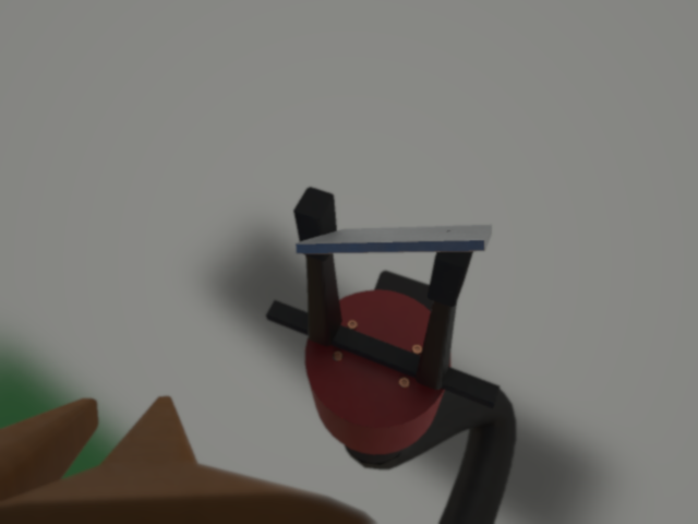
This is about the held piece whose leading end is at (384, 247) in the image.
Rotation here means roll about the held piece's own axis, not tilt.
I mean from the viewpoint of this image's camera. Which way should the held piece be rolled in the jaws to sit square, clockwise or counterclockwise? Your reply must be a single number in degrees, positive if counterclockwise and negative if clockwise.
-20
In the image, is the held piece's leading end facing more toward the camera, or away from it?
toward
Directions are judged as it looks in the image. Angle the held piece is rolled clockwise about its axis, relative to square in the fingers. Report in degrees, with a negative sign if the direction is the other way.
-20
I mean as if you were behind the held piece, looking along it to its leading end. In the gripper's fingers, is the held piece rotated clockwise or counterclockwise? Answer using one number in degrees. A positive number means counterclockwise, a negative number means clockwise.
-20
